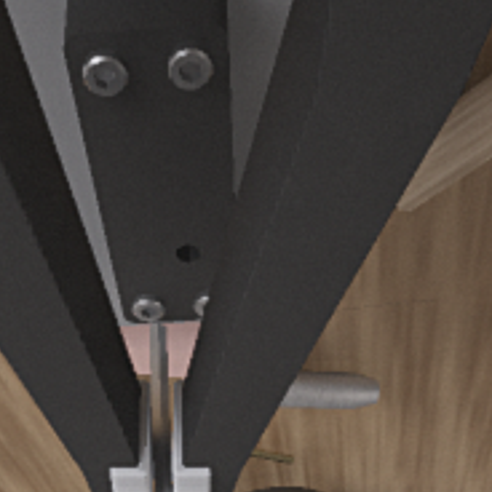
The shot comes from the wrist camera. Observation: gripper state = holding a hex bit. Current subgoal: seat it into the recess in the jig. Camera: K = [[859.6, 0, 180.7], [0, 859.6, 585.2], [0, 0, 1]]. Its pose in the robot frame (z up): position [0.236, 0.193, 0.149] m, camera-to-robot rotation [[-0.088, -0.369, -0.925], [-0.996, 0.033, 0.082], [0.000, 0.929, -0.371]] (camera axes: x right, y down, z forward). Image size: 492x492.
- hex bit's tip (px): (158, 329)
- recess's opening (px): (188, 253)
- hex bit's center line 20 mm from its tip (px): (160, 413)
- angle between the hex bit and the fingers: 88 degrees
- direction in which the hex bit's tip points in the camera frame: [-0.04, -0.91, 0.41]
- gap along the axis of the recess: 4 mm
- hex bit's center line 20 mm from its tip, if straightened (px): (156, 415)
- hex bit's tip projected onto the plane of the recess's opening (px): (158, 311)
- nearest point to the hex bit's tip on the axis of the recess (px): (188, 273)
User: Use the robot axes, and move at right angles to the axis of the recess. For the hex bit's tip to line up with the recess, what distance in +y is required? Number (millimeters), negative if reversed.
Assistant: -7
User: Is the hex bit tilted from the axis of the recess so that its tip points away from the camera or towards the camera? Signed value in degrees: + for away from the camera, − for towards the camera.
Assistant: 2
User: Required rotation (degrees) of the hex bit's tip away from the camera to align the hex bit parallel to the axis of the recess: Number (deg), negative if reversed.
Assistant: -2
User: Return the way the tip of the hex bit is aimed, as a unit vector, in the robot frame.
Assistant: [-0.04, 0.04, -1.00]
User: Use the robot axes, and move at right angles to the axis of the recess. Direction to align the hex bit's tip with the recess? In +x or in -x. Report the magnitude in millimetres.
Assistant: +x, 15 mm
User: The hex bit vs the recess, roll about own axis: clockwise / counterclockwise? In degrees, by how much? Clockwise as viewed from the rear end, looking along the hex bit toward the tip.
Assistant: Unclear from this view: somewhere between 33 degrees clockwise and 6 degrees counterclockwise. I'd look again from closer, or from another side.
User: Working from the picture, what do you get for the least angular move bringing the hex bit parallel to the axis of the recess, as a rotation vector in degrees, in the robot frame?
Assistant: [-2, -2, 0]
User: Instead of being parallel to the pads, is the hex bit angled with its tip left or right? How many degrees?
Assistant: left, 2 degrees
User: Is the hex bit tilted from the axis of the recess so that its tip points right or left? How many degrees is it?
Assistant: left, 2 degrees
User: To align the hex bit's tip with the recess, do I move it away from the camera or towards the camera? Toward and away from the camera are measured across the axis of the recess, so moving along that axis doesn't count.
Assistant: towards
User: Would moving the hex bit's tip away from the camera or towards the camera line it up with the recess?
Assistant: towards
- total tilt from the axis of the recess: 3 degrees
